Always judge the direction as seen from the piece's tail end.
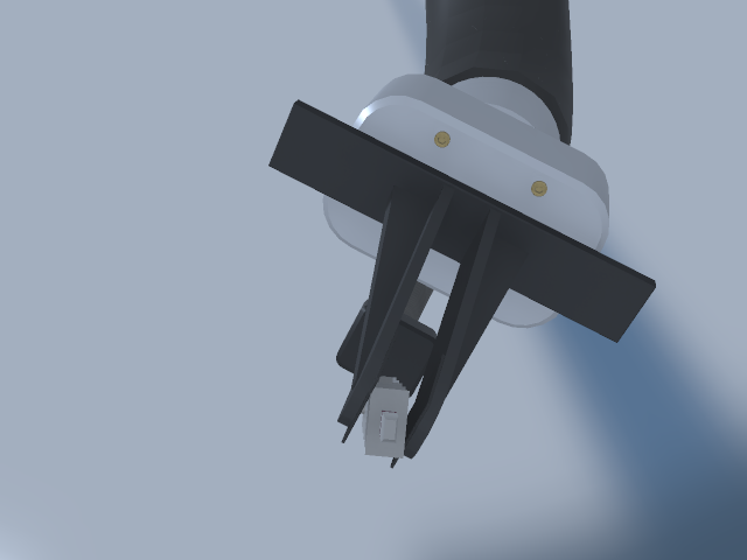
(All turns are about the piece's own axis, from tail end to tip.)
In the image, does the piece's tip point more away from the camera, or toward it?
toward
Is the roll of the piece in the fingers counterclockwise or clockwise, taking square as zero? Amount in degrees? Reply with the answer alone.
21° clockwise
